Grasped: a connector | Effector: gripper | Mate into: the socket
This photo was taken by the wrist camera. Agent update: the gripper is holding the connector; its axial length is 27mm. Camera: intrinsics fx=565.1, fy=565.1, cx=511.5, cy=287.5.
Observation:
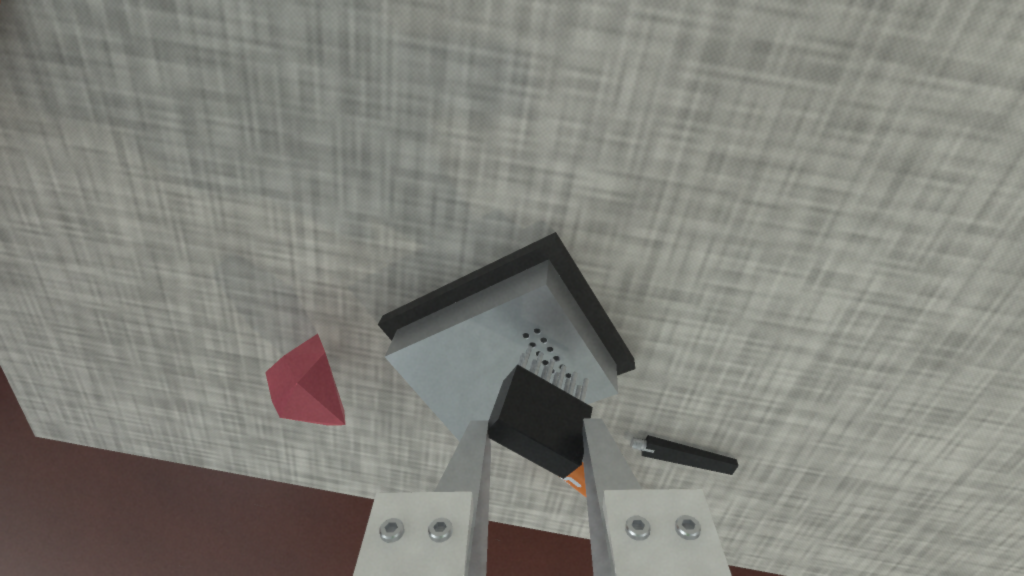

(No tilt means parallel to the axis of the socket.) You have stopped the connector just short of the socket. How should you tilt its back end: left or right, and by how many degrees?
Right, 8°
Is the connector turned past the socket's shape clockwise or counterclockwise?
counterclockwise
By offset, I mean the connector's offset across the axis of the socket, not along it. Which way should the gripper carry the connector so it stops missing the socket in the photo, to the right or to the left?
It should carry it to the left.
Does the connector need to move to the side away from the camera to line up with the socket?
Yes
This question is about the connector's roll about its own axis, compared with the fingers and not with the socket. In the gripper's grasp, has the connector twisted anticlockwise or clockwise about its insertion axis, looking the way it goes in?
Clockwise
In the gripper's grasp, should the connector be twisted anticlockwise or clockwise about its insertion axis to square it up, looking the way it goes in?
Anticlockwise
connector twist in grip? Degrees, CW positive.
+30°
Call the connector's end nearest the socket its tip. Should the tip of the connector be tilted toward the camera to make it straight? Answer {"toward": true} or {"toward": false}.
{"toward": false}
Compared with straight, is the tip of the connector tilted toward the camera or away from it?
The tip is tilted 6° toward the camera.
